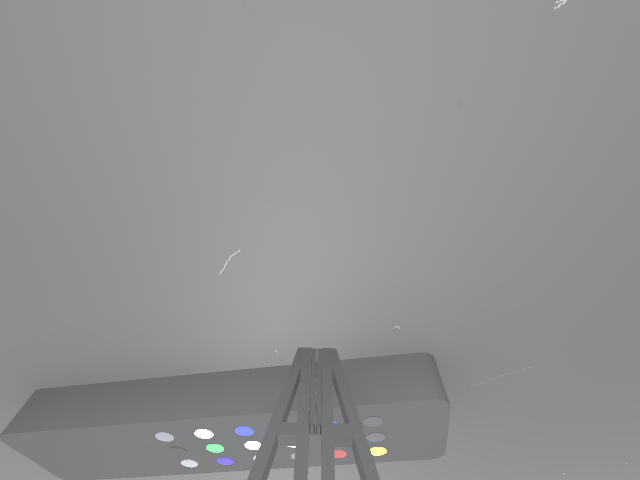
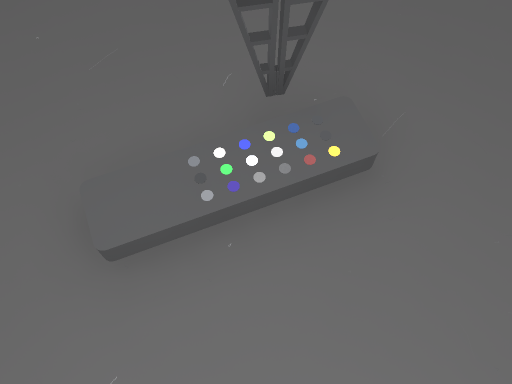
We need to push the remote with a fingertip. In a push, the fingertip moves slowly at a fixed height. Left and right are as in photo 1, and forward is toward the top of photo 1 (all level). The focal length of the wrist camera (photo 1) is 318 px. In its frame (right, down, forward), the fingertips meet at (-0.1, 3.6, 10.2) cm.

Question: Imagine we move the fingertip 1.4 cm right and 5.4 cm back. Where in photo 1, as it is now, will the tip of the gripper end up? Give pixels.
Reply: (350, 434)

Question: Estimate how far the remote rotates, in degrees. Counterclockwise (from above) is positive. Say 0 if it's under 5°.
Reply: -20
